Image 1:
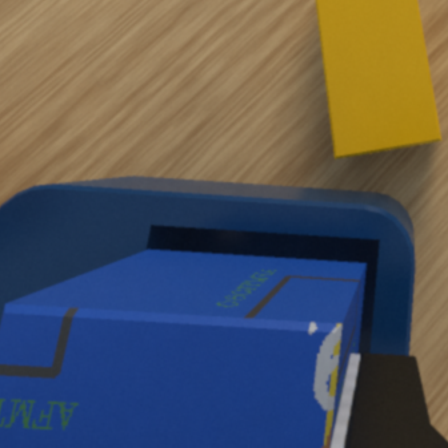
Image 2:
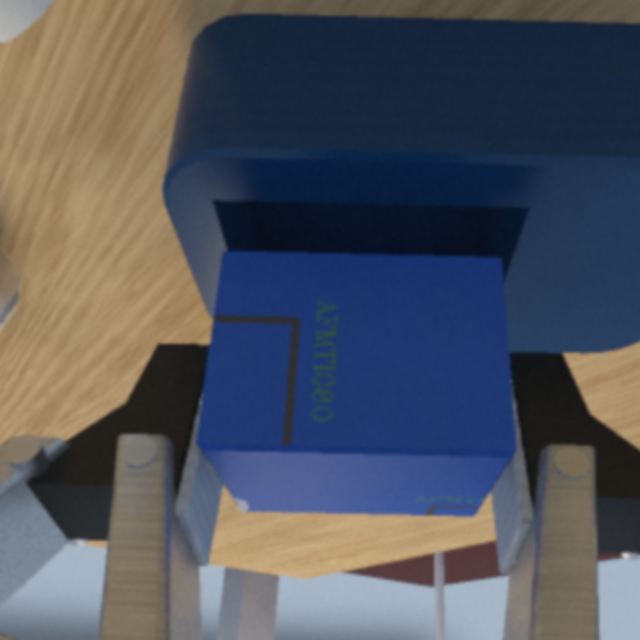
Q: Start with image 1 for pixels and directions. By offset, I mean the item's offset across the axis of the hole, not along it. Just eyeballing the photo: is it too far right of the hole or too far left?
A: It's too far right.
